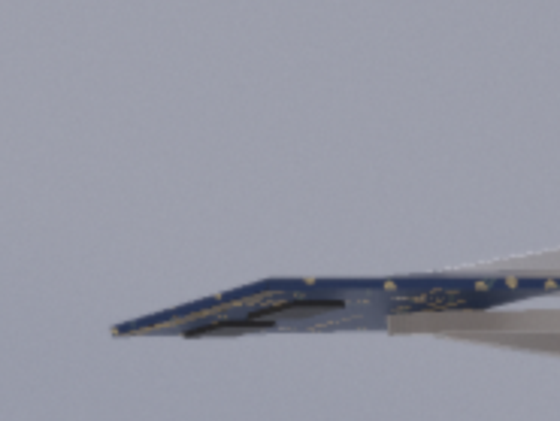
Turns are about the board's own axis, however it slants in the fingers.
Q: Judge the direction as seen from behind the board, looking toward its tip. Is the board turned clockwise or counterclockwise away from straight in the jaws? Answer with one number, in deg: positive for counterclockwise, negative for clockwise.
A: -7
